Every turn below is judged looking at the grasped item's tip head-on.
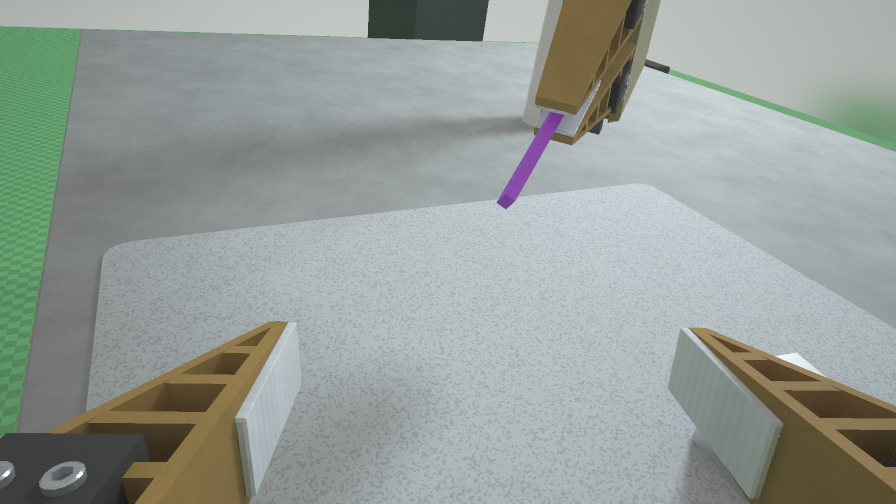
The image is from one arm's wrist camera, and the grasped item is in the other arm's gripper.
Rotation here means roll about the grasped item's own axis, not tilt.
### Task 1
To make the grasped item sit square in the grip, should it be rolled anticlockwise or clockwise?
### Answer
Anticlockwise
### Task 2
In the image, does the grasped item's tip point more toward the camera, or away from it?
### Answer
Toward
